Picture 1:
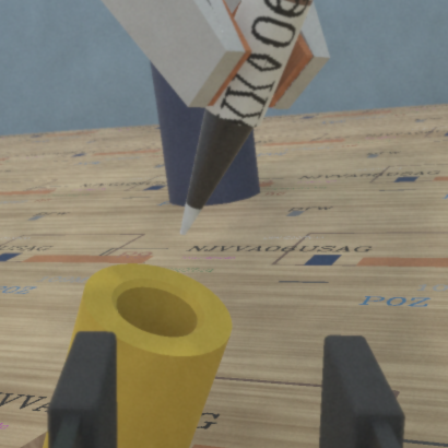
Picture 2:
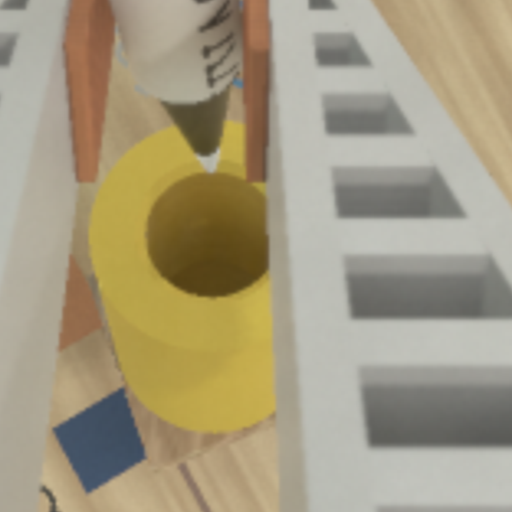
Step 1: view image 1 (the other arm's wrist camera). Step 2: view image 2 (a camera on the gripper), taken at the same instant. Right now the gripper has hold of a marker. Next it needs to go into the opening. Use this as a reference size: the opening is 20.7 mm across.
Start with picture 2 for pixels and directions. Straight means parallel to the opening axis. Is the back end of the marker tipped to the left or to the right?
left
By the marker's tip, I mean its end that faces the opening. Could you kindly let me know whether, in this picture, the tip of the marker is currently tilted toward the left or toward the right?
The tip is tilted toward the right.
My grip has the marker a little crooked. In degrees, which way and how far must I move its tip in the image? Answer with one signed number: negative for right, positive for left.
5°
